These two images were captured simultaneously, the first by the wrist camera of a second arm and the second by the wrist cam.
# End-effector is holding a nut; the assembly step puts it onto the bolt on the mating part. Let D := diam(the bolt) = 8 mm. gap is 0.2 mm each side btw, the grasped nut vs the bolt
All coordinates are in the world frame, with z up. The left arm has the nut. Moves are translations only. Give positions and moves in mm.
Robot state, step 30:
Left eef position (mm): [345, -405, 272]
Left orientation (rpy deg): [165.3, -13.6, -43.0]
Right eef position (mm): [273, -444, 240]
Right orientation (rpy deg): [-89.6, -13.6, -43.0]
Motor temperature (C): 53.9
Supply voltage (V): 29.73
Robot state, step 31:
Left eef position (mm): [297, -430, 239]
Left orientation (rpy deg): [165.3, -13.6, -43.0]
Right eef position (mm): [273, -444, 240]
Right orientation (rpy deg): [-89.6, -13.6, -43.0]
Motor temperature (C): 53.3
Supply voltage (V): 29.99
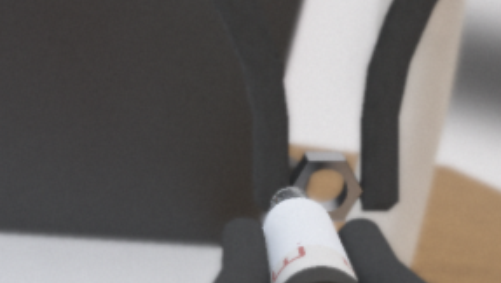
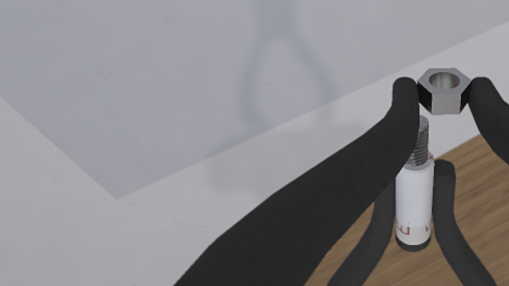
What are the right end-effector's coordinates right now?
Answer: [273, -444, 240]
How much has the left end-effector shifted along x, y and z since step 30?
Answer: [-48, -25, -33]
